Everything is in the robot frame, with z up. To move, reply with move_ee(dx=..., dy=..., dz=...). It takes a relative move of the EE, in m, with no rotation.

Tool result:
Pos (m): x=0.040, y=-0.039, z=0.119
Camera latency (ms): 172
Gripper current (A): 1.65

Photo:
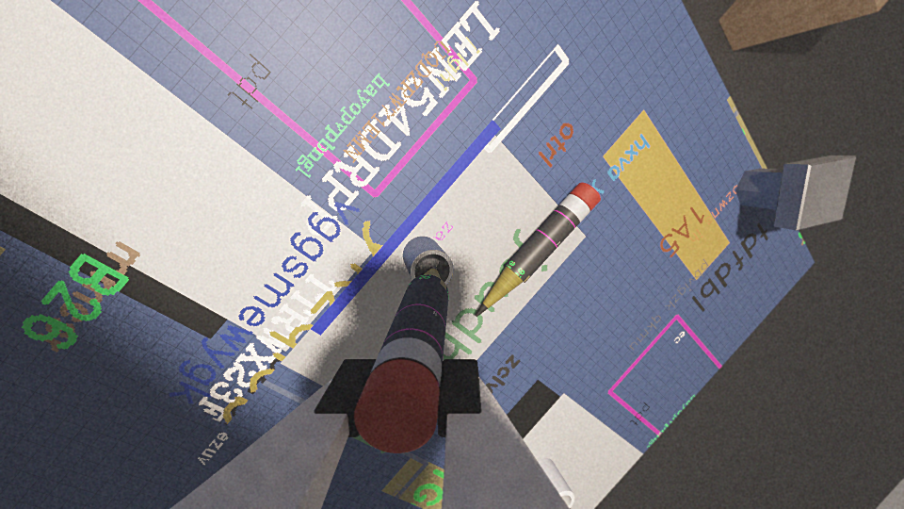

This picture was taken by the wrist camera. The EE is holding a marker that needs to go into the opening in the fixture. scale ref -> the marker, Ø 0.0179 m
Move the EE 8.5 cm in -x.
move_ee(dx=-0.085, dy=0.000, dz=0.000)
